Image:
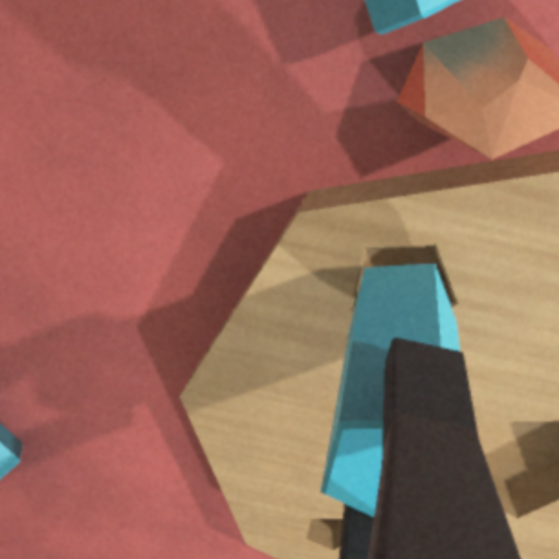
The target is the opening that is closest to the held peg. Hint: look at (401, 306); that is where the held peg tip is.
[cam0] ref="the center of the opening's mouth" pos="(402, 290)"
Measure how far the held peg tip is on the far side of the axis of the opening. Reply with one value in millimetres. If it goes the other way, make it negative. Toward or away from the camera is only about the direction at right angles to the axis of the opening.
+0.2
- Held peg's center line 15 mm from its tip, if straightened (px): (401, 329)
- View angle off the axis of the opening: 27°
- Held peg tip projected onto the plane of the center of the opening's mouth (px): (402, 290)
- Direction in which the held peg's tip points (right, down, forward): [0.09, -0.58, 0.81]
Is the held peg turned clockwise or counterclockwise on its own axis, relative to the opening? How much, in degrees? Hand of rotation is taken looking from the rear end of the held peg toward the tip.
0°
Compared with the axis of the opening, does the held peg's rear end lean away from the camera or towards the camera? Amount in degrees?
0°
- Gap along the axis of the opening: 11.2 mm
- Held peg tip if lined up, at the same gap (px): (401, 306)
